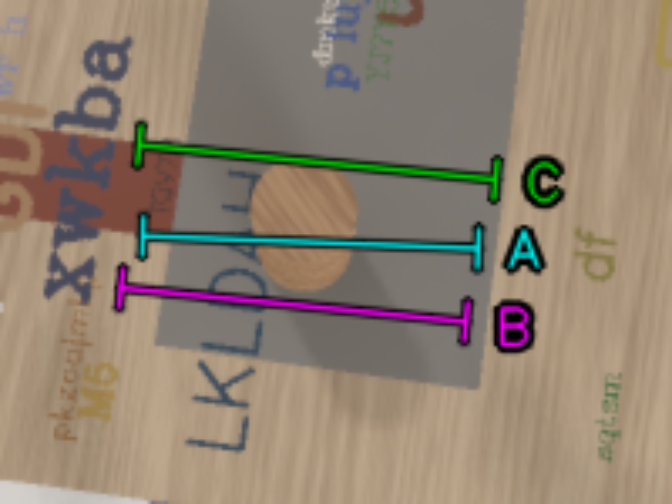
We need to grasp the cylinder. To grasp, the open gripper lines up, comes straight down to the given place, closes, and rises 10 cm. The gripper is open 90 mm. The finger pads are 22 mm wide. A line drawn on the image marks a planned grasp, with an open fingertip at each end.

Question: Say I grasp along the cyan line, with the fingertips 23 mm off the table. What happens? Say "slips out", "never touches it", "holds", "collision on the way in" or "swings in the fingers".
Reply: holds
